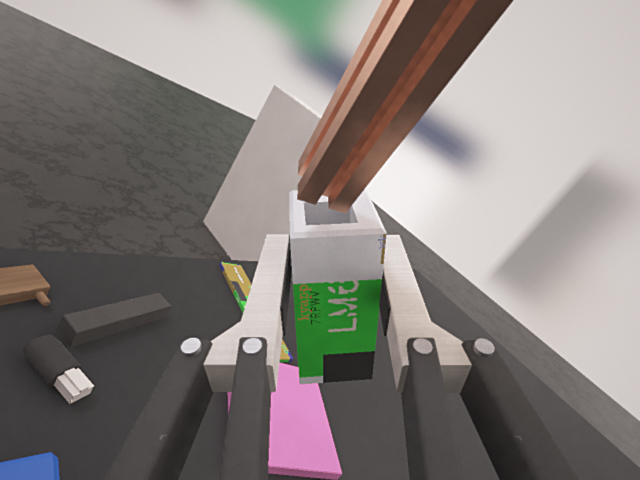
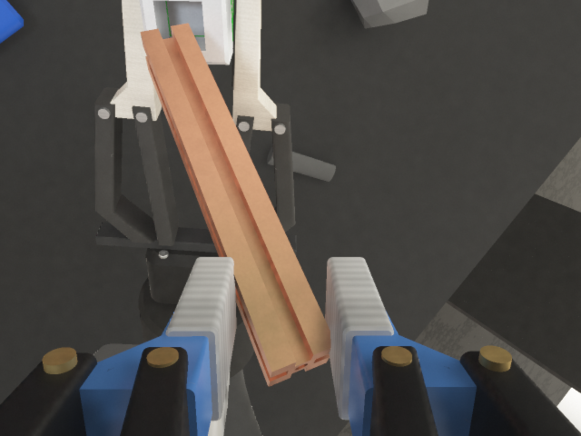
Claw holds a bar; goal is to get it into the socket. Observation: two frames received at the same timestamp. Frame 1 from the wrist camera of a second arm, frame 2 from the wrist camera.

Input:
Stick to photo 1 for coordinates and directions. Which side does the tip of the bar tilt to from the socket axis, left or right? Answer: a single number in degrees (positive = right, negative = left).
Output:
-25
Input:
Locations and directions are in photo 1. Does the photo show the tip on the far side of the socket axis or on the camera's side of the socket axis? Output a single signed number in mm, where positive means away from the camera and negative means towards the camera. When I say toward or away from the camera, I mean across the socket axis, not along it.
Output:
-4
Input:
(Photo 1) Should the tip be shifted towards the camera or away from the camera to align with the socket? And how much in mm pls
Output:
away, 4 mm
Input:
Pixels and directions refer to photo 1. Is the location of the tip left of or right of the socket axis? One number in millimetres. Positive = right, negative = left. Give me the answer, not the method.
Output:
-2
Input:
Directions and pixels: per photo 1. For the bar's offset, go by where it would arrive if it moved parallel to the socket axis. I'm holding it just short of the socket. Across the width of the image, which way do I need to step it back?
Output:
To the right.
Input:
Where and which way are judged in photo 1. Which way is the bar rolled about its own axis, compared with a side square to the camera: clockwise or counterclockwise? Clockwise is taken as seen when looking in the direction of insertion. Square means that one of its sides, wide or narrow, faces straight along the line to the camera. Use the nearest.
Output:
counterclockwise
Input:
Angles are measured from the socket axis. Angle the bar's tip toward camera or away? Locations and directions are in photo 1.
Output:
toward
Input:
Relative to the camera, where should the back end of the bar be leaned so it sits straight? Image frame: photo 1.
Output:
Away from the camera
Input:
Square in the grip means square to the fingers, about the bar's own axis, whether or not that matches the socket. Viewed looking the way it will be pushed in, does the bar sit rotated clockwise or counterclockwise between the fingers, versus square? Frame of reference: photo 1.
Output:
clockwise
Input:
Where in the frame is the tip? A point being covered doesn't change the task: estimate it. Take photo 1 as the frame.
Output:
[321, 186]
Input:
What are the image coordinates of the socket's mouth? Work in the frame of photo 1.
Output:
[329, 212]
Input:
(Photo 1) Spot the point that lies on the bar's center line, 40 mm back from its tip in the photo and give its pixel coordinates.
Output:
[399, 65]
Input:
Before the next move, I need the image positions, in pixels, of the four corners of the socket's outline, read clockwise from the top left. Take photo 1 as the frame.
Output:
[303, 202], [350, 200], [358, 222], [305, 225]
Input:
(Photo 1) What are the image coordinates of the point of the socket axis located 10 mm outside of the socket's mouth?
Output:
[329, 182]
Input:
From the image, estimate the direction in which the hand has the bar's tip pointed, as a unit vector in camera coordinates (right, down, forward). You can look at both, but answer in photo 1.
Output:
[-0.41, 0.51, 0.76]
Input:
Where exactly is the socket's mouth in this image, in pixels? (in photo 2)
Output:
[180, 26]
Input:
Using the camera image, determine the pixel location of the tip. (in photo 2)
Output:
[167, 47]
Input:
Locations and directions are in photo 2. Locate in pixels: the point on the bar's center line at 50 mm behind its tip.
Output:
[217, 165]
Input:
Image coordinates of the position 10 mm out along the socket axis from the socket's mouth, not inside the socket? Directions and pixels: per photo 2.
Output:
[174, 34]
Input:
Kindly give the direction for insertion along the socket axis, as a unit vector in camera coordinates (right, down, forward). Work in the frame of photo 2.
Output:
[-0.02, -0.58, 0.82]
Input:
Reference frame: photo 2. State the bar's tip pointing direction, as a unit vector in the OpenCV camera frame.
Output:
[-0.39, -0.81, 0.43]
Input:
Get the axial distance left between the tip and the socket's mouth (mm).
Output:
10 mm
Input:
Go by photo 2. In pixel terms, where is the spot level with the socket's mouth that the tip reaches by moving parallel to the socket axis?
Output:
[173, 38]
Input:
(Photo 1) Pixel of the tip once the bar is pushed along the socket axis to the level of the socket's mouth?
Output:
[322, 218]
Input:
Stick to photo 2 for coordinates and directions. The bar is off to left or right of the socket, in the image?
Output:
Left
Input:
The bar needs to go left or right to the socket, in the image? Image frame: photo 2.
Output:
Right
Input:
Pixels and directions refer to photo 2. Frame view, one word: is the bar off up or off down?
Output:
down
